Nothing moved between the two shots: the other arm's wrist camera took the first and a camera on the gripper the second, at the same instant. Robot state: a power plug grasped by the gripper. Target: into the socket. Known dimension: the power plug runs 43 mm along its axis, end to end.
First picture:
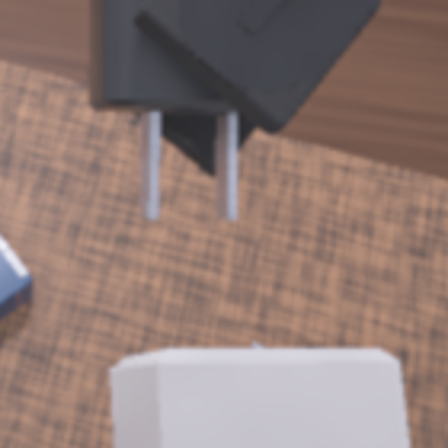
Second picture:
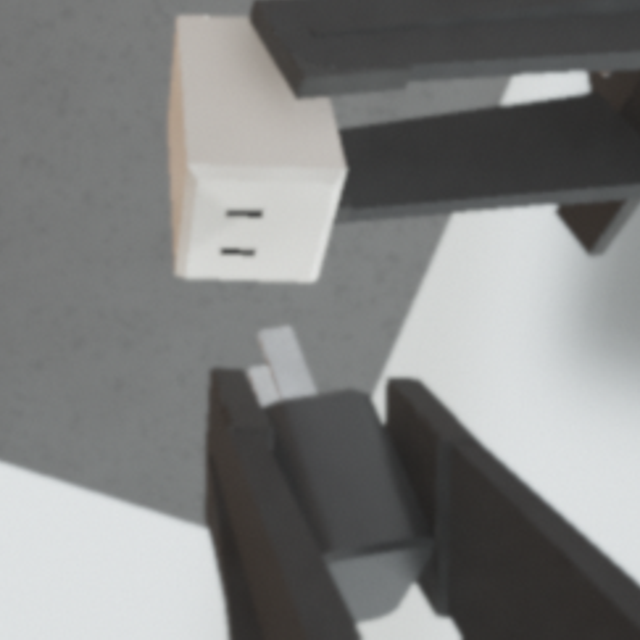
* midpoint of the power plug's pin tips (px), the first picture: [188, 219]
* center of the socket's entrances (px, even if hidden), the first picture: [236, 354]
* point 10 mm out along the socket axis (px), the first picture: [231, 291]
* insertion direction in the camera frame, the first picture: [0.01, 0.96, -0.29]
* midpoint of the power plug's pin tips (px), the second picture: [268, 348]
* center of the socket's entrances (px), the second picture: [241, 233]
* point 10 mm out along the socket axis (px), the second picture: [246, 275]
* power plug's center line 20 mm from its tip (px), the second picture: [305, 450]
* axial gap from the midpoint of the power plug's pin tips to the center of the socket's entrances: 21.0 mm
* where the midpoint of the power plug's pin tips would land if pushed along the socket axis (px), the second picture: [256, 256]
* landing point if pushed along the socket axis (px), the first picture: [197, 353]
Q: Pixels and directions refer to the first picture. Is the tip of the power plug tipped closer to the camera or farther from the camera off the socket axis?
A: farther
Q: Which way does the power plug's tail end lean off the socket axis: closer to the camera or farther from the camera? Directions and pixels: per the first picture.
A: closer
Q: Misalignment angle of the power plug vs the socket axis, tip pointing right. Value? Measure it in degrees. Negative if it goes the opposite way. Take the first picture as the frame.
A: -4
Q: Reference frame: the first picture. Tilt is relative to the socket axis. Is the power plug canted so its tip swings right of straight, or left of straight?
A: Left
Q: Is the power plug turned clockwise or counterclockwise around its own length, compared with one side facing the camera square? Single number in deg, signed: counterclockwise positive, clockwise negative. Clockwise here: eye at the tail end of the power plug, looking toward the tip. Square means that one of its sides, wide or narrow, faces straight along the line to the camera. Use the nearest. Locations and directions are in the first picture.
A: 15
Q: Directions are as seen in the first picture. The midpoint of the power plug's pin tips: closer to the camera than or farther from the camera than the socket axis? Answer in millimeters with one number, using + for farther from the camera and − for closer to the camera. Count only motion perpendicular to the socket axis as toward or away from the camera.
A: -6.1
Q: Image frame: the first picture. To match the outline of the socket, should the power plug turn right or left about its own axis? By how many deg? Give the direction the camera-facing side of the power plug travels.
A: 1 degree right
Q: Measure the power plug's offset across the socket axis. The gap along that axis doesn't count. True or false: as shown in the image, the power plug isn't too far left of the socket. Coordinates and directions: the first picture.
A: False
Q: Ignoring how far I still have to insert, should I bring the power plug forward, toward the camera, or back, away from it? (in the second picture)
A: I should bring it forward.
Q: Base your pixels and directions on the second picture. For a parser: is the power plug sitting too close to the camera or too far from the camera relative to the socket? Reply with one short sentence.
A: It is too far from the camera.
